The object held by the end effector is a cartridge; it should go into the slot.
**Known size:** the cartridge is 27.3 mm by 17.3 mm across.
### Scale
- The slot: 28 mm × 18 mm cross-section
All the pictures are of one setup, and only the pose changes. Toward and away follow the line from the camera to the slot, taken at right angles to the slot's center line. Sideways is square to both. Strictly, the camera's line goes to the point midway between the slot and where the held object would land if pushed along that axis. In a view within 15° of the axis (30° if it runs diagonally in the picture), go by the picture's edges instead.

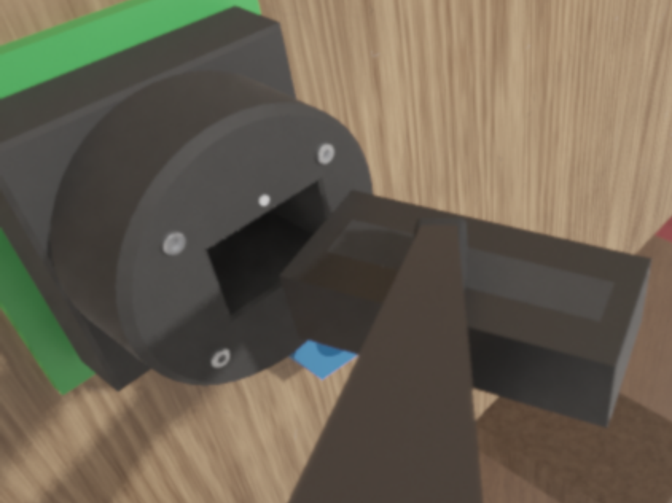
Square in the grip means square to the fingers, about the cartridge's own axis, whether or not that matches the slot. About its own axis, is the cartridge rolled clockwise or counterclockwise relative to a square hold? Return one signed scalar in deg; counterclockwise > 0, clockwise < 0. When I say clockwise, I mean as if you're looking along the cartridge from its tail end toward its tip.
0
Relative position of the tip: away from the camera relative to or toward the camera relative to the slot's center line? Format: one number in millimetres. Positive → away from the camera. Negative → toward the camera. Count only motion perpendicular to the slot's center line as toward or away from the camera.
2

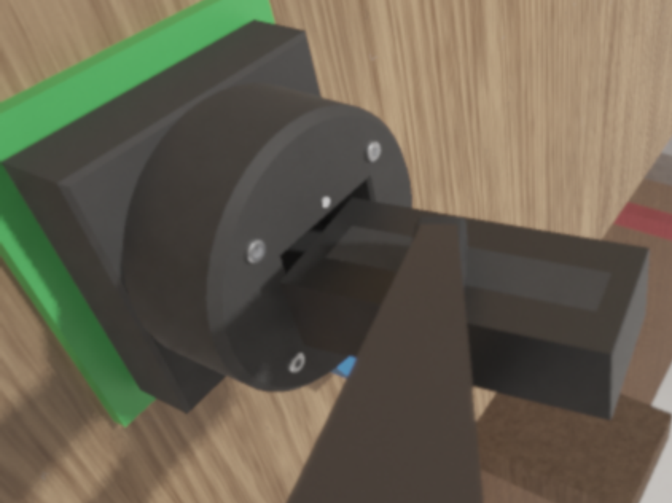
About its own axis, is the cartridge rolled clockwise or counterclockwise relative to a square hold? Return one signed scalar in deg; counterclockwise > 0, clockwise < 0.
-1
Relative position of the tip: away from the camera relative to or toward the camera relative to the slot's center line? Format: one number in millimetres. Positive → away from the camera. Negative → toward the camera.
-4

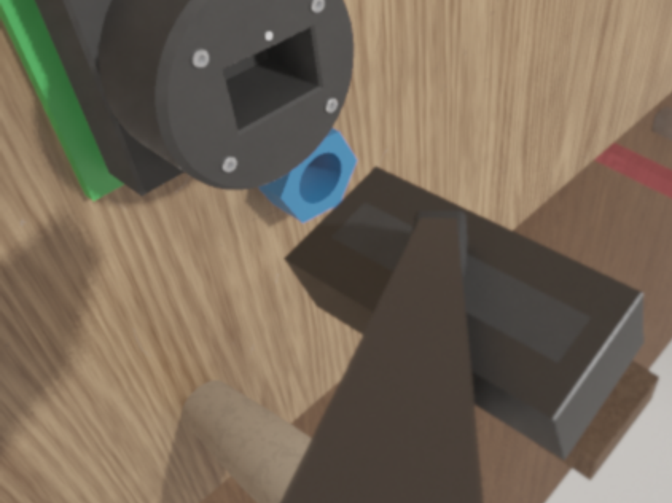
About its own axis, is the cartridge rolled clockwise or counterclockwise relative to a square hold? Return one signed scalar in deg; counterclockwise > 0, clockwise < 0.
14
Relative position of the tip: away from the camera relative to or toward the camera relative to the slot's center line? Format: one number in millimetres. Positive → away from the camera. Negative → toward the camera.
-18

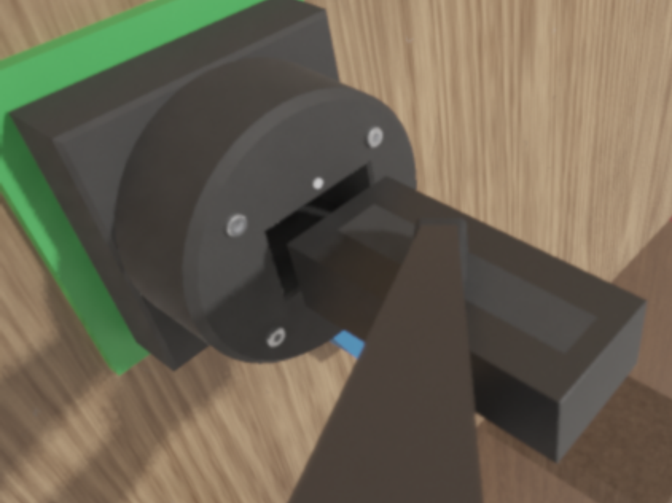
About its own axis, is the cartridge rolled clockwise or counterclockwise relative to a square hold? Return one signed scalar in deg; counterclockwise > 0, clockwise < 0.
0
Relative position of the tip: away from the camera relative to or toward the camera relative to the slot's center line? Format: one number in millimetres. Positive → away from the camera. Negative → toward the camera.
0

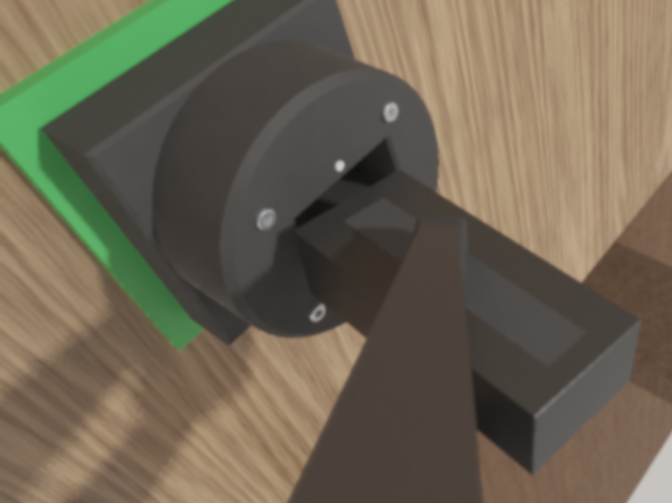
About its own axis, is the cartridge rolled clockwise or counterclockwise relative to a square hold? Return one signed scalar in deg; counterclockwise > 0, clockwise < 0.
0
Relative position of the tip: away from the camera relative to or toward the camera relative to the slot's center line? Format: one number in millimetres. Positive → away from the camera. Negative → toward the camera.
-3

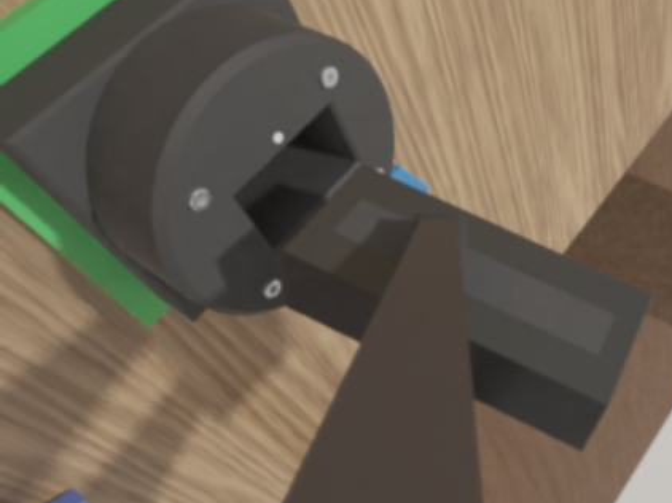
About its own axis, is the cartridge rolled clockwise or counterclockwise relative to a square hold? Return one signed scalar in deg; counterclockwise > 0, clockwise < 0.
2
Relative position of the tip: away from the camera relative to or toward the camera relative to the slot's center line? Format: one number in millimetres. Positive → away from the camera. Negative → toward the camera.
-3

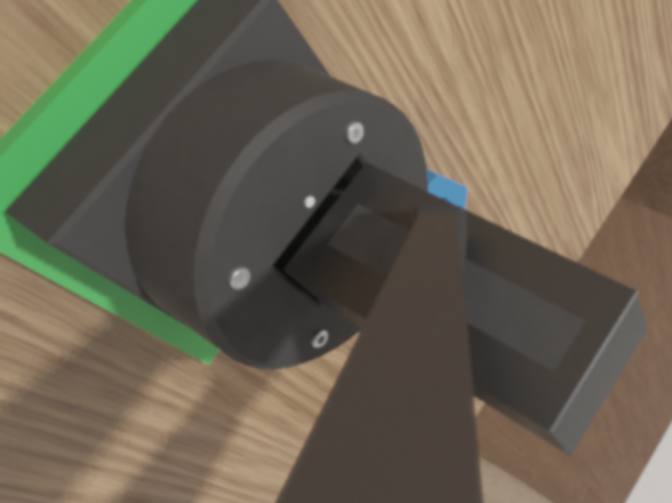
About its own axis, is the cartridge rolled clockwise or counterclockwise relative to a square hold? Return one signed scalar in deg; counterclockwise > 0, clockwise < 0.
24
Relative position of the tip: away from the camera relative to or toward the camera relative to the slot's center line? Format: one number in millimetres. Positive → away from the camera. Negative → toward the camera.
0

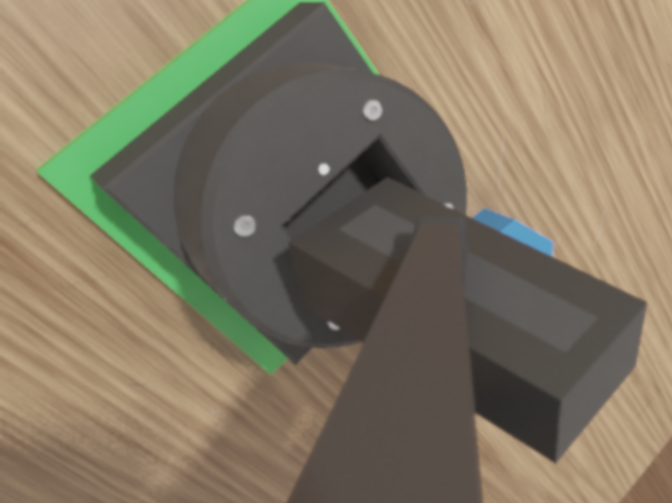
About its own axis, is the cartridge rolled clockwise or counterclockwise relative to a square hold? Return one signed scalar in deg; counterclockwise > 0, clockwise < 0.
-2
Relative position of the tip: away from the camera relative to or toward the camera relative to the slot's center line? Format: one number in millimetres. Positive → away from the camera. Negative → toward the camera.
-3
